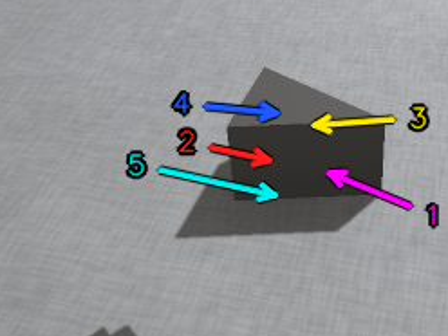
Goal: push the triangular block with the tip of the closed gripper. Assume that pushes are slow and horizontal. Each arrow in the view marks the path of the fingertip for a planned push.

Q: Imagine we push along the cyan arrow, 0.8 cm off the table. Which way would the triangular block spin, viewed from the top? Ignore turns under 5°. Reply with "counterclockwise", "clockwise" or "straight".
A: counterclockwise

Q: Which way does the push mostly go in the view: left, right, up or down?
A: right
